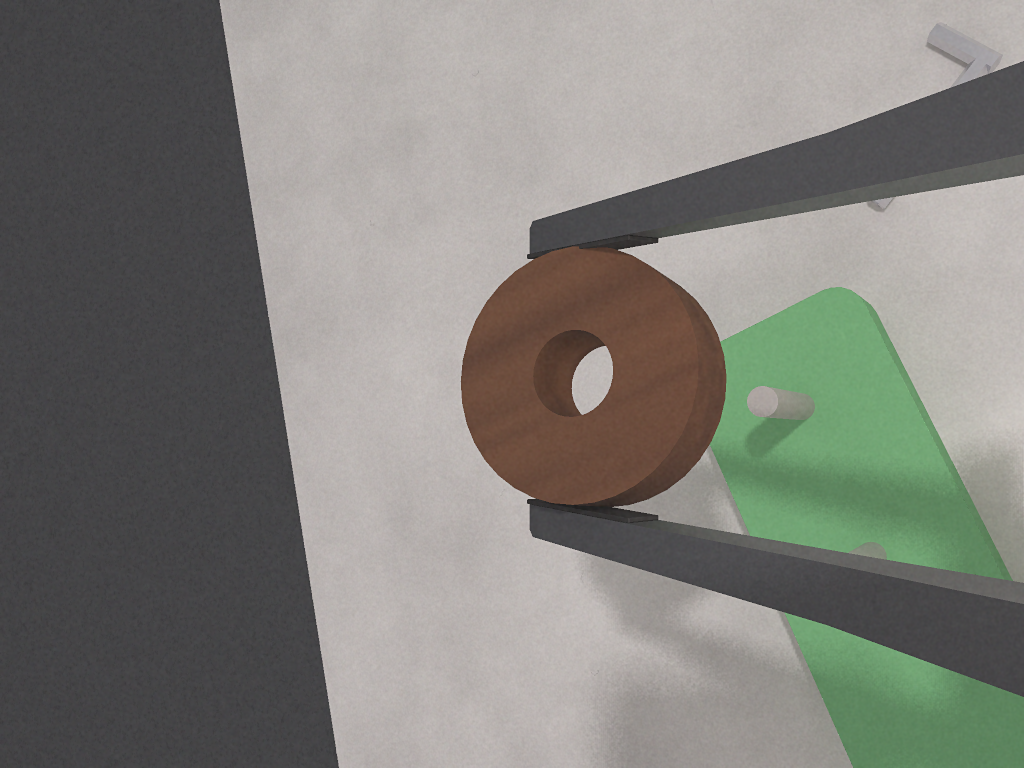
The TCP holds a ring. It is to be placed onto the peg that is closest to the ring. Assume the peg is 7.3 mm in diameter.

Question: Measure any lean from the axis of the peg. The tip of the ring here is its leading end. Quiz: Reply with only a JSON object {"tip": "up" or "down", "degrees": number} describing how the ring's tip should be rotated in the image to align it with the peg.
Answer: {"tip": "up", "degrees": 5}

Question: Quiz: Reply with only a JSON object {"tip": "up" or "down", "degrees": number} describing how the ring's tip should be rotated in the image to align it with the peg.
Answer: {"tip": "up", "degrees": 5}

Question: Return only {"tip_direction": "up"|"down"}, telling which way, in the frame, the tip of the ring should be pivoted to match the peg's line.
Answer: {"tip_direction": "up"}
